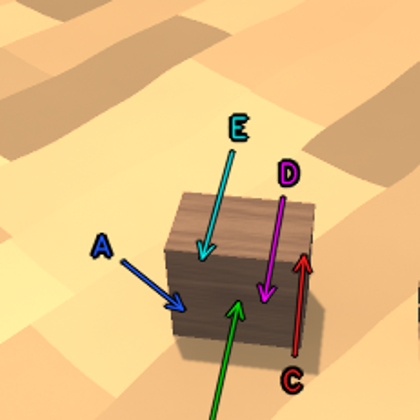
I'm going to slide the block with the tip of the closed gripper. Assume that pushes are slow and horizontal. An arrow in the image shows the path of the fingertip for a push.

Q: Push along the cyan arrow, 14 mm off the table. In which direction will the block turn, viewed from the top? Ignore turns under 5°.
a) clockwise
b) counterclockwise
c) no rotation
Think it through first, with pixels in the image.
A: The push goes from (232, 151) to (202, 258).
In the image, it goes mostly down.
The center of mass is at (242, 270).
The push's line passes left of the center of mass.
Pushing down, left of the center of mass, turns it counterclockwise.
Answer: b
